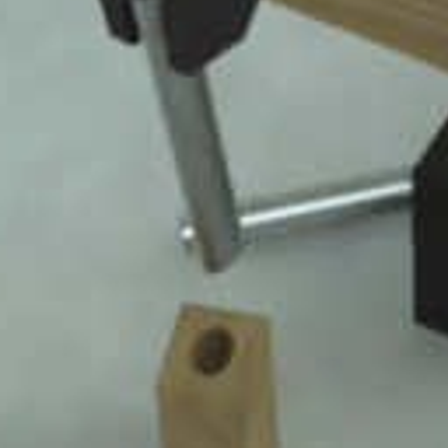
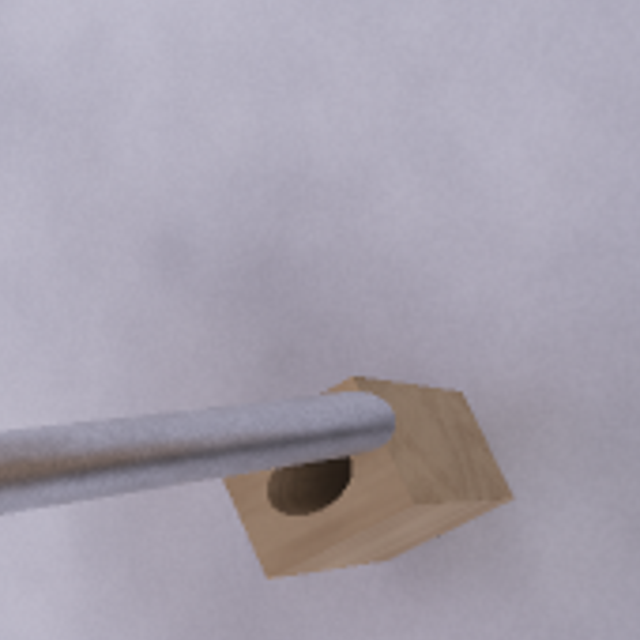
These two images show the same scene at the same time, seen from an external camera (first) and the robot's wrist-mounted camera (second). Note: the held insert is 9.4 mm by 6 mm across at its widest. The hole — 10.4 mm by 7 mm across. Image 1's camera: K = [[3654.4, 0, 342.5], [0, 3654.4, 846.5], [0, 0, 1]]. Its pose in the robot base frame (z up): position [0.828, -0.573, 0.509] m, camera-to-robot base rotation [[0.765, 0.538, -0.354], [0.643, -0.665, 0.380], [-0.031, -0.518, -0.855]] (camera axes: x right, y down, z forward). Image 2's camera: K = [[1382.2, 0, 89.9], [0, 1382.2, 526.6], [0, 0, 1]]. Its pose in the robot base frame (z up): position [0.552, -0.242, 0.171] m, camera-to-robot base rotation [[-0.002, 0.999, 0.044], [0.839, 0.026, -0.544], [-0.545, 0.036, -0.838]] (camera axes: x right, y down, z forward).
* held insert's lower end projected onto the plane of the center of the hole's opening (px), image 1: (226, 299)
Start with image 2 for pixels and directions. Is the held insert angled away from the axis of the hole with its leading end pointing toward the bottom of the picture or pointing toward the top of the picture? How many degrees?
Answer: 6.2 deg up
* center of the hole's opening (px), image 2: (309, 479)
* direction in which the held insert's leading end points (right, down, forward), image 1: [0.08, 0.31, 0.95]
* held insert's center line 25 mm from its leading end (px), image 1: (204, 177)
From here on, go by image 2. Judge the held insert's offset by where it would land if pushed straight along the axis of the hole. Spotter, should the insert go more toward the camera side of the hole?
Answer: No
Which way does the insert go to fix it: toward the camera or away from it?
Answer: Away from the camera, 10 mm.
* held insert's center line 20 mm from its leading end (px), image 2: (218, 442)
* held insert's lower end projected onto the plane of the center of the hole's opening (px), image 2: (399, 426)
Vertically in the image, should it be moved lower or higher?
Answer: Lower
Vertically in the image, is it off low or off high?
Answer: High
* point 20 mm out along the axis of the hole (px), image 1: (204, 272)
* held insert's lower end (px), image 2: (353, 423)
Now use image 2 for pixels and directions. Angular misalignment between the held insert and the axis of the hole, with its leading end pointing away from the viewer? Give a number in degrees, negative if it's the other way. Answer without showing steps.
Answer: -11.7
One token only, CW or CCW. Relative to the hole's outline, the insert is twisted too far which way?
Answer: CW
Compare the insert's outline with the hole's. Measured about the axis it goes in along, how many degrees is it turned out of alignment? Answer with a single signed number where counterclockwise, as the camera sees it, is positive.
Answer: -25.5 degrees
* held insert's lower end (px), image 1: (222, 251)
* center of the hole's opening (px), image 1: (212, 351)
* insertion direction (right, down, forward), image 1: [0.03, 0.52, 0.85]
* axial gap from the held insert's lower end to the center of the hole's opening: 12 mm
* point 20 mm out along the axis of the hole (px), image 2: (221, 481)
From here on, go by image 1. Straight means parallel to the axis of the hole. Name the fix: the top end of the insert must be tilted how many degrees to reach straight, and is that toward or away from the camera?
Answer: 12.6 degrees away from the camera
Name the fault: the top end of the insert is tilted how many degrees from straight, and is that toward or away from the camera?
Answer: 12.6 degrees toward the camera
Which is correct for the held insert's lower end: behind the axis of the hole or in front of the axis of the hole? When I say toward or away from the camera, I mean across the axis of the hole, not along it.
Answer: behind
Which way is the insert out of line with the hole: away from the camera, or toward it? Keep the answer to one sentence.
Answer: It is out of line away from the camera.
